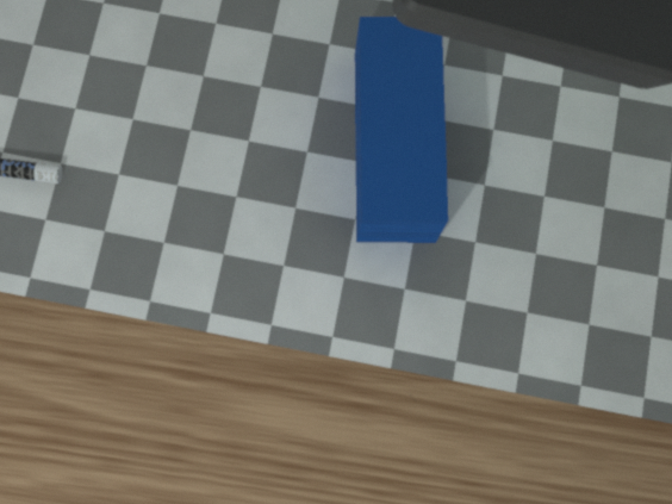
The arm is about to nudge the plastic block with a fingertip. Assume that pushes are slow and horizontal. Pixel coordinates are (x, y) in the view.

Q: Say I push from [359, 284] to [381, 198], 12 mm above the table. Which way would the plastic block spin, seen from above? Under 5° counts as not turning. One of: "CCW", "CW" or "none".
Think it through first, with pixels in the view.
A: In the view, it goes mostly up.
The center of mass is at [398, 131]. Projected to the push's height, it's at [396, 138].
The push's line passes through the center of mass.
Pushing up, through the center of mass, slides it with almost no turn.
Answer: none
